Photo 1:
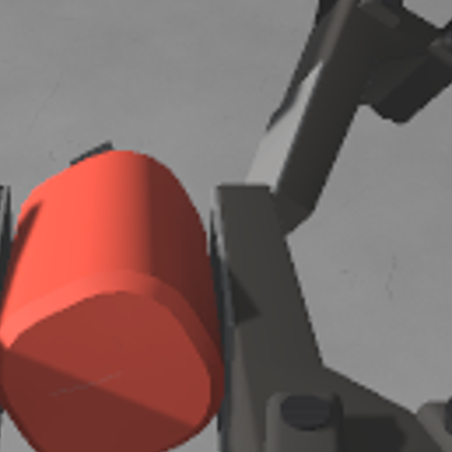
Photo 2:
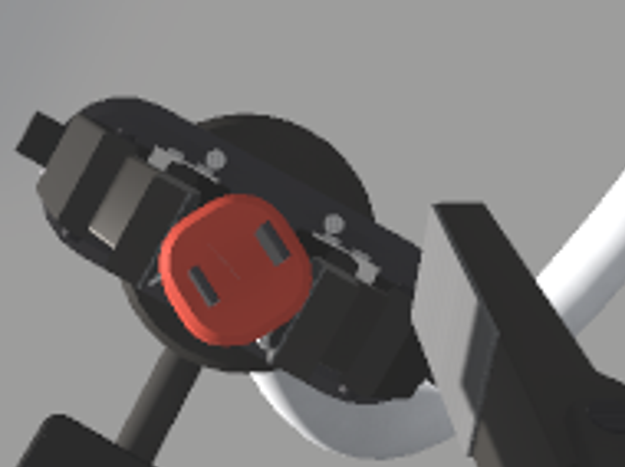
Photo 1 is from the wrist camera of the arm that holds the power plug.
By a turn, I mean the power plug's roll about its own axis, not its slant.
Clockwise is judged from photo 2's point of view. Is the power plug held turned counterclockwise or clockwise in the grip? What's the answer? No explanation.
clockwise
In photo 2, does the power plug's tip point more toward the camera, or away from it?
toward
